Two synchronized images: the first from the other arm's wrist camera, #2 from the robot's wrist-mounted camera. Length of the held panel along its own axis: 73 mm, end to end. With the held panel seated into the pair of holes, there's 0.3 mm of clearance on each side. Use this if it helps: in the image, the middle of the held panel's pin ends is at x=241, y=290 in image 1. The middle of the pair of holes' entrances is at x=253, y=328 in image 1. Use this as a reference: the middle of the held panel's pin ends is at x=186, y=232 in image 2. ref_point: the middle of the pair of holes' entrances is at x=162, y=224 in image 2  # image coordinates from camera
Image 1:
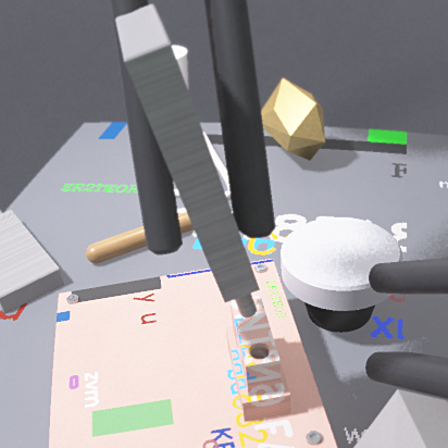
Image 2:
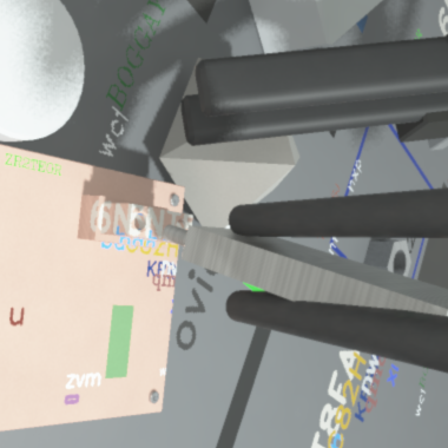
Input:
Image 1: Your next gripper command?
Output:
Tilt the held panel's tail end 12 deg right and 4 deg farther from the camera, pivoting on its leading end. Turn it 4 deg clockwise, as seen from its tail end. Shift the held panel 2.4 mm right and 2.3 mm closer to the camera. Then guide it straight in.
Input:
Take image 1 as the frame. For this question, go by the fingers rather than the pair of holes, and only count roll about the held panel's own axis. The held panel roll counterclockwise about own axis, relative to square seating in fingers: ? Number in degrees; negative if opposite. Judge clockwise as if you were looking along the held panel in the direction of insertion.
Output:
0
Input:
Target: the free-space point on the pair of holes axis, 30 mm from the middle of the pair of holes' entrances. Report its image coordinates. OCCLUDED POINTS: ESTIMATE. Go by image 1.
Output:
x=246, y=236
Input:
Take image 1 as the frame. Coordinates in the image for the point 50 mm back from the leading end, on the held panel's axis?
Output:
x=177, y=127
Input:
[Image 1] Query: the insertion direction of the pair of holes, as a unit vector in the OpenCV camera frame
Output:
[0.06, 0.75, 0.66]
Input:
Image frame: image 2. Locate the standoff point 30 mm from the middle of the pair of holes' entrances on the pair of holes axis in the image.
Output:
x=248, y=228
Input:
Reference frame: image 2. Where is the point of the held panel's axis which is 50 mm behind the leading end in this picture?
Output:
x=357, y=290
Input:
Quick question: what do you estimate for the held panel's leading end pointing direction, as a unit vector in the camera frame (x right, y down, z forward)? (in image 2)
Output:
[-0.68, -0.27, 0.69]
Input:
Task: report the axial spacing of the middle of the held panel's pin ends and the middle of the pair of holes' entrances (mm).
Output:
11.7 mm
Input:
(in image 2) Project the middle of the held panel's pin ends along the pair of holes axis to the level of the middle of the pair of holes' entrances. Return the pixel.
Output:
x=155, y=231
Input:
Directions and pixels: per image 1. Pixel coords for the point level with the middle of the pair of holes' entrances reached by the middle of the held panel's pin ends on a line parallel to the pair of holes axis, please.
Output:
x=244, y=323
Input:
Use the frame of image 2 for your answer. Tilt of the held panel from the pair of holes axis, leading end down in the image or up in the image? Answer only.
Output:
up
